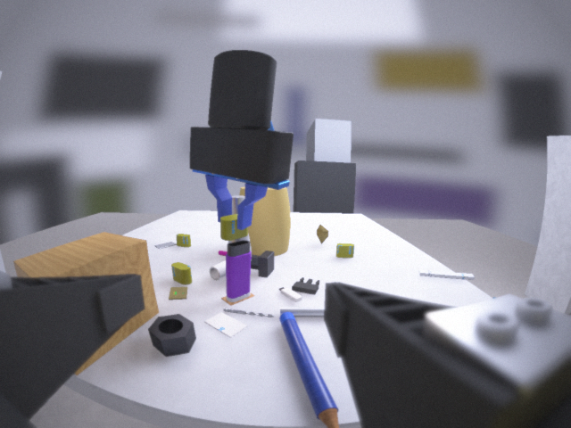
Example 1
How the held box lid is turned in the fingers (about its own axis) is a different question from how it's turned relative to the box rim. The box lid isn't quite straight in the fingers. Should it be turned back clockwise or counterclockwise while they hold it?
It should be turned back counterclockwise, 17 degrees.
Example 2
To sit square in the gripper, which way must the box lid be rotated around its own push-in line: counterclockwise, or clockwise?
It must be rotated counterclockwise, by 17 degrees.
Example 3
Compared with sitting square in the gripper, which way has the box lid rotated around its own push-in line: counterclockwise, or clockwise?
It has rotated clockwise, by 17 degrees.
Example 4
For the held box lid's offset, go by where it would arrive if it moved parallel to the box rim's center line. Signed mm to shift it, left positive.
-5.2 mm
